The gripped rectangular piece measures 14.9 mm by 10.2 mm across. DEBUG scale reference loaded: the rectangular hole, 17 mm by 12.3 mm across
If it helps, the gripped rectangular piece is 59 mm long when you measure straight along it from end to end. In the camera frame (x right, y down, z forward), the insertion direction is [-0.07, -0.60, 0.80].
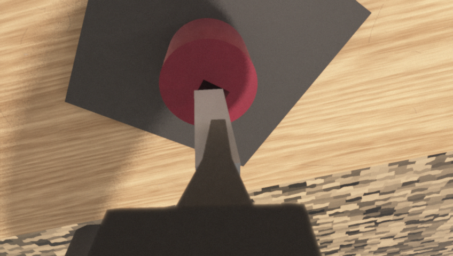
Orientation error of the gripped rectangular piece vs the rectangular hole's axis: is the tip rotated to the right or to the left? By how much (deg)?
2.3 degrees left

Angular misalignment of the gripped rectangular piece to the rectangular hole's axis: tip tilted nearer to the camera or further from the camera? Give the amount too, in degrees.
3.8 degrees further

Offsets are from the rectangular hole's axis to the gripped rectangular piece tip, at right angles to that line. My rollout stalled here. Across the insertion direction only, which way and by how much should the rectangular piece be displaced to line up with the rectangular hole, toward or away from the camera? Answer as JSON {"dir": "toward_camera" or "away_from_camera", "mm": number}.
{"dir": "away_from_camera", "mm": 4.0}

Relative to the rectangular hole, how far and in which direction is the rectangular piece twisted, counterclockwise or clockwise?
It's twisted 30.2° counterclockwise.

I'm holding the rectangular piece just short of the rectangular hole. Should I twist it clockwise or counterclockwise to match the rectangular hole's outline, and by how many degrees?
Clockwise, 30.2 degrees.

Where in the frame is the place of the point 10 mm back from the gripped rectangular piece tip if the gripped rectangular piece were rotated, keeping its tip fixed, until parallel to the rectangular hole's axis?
[209, 108]

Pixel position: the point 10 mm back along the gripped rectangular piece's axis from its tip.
[210, 107]

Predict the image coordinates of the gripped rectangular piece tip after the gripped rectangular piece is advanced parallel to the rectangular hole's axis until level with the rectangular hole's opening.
[208, 88]

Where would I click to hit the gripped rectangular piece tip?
[209, 98]

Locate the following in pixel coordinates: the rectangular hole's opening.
[211, 94]

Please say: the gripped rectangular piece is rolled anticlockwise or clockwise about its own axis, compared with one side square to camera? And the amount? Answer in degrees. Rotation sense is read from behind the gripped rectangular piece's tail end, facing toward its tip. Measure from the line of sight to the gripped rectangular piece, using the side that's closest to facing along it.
3.3 degrees clockwise

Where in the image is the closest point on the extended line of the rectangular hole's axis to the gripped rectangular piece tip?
[212, 104]

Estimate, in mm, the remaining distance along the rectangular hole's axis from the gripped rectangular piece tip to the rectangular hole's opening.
11.6 mm
